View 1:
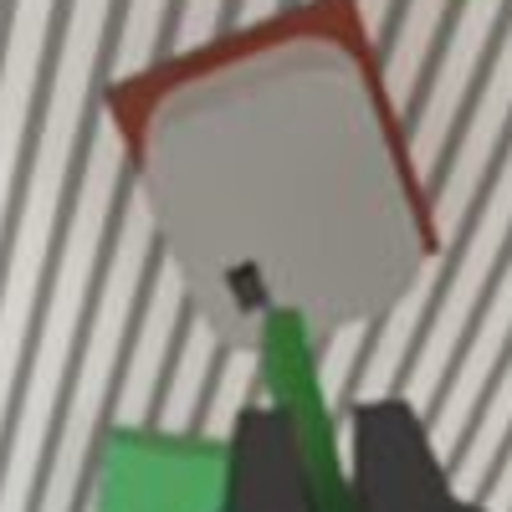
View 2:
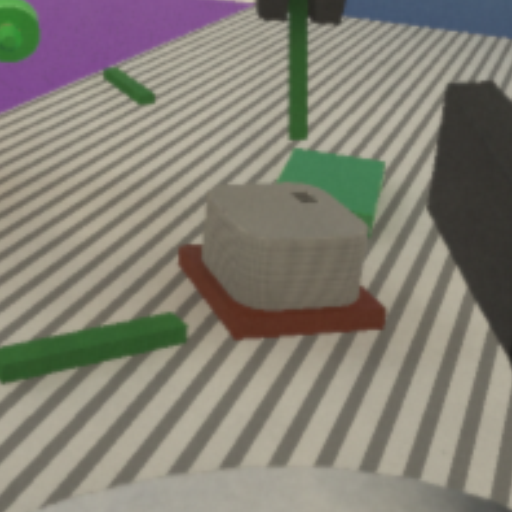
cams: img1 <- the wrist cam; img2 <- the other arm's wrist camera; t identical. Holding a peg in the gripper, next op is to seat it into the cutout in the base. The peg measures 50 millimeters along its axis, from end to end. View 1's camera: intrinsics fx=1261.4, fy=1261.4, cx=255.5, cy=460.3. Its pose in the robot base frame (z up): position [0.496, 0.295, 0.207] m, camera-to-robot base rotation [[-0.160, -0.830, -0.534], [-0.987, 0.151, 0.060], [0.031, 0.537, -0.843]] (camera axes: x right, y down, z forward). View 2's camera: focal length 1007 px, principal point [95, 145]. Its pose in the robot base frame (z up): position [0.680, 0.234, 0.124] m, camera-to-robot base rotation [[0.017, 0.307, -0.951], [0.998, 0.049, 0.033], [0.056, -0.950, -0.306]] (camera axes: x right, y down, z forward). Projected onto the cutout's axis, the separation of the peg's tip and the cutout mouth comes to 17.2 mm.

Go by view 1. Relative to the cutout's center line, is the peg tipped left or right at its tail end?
right

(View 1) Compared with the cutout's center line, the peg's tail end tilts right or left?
right
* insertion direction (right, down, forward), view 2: [-0.06, 0.95, 0.31]

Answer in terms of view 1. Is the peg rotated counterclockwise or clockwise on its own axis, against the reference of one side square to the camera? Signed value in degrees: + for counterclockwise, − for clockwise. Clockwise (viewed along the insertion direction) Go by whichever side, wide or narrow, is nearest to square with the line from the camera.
-18

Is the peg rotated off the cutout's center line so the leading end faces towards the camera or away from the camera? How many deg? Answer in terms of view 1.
10° towards

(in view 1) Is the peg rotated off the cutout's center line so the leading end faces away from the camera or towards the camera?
towards
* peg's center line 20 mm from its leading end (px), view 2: [297, 66]

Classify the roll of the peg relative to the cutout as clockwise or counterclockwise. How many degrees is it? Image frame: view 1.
27° clockwise
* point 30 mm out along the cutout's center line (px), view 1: [253, 380]

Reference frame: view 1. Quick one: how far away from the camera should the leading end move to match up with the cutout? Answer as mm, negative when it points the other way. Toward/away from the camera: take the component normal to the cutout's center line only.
1
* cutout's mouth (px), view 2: [304, 196]
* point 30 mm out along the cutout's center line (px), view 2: [317, 94]
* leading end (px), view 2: [297, 138]
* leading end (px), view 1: [278, 329]
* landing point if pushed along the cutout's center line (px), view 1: [273, 279]
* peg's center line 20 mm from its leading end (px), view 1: [300, 418]
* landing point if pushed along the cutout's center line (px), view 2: [290, 197]

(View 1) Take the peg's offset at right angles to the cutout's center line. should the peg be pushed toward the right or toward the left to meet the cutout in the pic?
toward the left
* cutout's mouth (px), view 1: [248, 287]
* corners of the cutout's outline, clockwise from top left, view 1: [222, 271], [253, 259], [273, 303], [242, 315]

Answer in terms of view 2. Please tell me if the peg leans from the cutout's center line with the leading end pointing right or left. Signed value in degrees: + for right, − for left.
7
